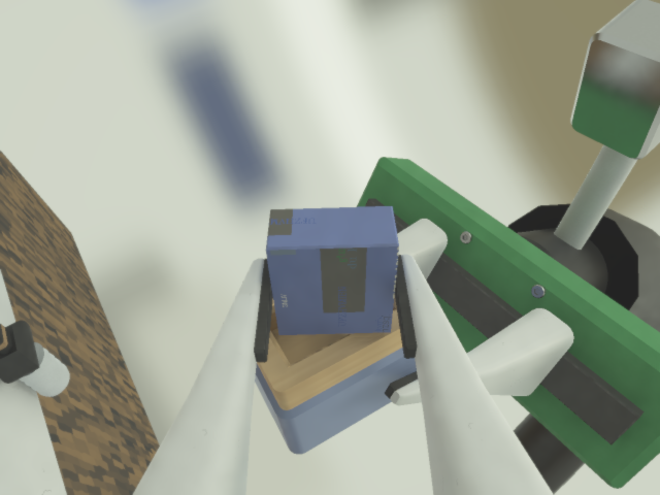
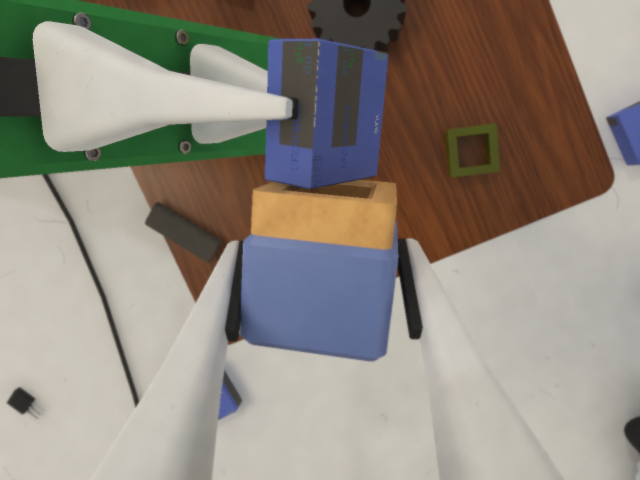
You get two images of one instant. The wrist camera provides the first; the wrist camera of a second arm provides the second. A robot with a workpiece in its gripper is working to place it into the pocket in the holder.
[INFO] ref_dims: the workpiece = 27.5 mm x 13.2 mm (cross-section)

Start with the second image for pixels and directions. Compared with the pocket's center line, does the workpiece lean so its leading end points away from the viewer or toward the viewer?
away
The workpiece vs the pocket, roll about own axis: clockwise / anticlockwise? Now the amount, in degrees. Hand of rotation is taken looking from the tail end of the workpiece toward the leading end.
28° clockwise
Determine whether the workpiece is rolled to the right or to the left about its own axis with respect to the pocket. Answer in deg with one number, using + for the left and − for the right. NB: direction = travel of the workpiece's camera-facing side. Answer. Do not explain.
28
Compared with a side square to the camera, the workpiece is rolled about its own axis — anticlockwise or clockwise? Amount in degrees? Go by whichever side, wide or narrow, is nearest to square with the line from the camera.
36° clockwise
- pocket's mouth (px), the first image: (328, 310)
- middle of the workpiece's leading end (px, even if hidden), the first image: (334, 313)
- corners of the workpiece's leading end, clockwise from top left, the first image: (283, 297), (383, 294), (388, 332), (281, 334)
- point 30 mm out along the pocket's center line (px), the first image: (315, 226)
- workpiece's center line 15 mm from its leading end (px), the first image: (333, 273)
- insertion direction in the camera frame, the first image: [0.09, 0.70, 0.70]
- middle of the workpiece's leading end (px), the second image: (324, 178)
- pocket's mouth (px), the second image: (335, 186)
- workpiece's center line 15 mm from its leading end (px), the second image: (328, 114)
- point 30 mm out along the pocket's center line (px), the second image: (346, 54)
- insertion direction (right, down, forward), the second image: [-0.08, 0.97, 0.23]
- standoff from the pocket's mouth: 2 mm
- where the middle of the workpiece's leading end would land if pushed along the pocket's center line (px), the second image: (323, 185)
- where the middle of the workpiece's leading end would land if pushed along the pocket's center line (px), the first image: (334, 317)
